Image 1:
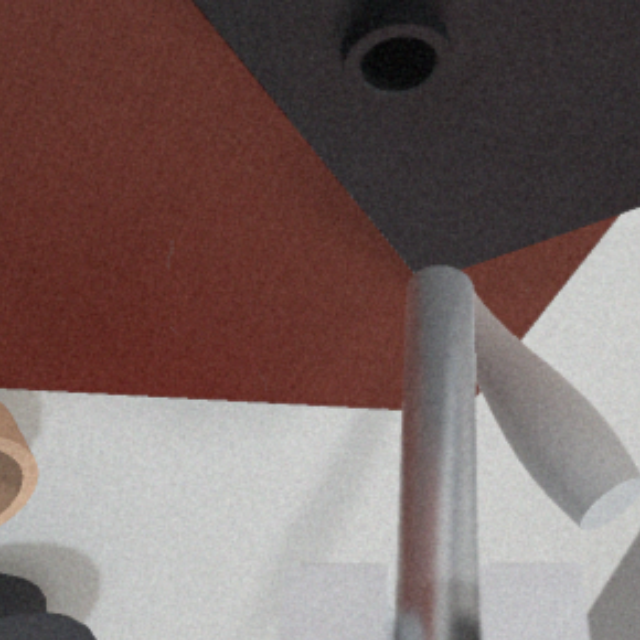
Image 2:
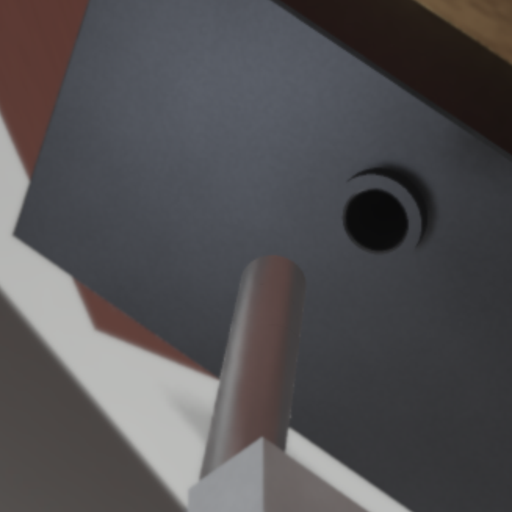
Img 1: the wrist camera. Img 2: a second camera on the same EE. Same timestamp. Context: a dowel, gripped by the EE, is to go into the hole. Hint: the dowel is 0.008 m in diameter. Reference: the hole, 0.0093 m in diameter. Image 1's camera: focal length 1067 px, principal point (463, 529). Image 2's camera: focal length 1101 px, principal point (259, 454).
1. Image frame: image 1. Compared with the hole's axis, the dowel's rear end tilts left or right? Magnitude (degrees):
8 deg left
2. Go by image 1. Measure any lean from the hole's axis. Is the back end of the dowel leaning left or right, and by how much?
Left, 8°
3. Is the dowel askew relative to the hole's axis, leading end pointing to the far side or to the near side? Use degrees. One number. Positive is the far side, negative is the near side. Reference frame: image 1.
18
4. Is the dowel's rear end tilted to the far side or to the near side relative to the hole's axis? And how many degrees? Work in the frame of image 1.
18 deg to the near side
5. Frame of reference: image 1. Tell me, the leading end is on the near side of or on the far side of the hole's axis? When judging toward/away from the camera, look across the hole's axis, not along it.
Far side
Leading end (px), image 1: (440, 291)
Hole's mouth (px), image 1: (399, 67)
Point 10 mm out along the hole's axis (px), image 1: (411, 134)
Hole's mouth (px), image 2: (375, 221)
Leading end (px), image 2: (273, 284)
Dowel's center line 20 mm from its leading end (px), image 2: (257, 382)
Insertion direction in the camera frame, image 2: [0.41, -0.52, 0.75]
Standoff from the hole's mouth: 29.4 mm
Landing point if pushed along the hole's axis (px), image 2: (357, 199)
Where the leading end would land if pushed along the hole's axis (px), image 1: (401, 89)
